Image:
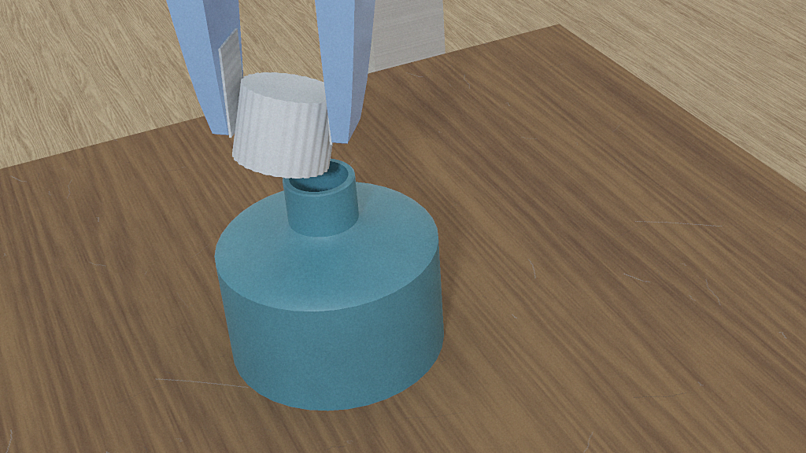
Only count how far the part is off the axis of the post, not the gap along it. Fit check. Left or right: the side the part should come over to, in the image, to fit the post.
Right

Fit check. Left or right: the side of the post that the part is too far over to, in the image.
Left

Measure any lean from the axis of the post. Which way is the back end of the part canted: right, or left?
It's canted right.

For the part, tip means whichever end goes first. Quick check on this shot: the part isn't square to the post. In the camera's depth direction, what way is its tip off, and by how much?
Toward the camera, 9.8°

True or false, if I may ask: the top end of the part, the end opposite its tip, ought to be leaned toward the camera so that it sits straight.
True

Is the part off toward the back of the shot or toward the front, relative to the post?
Toward the front
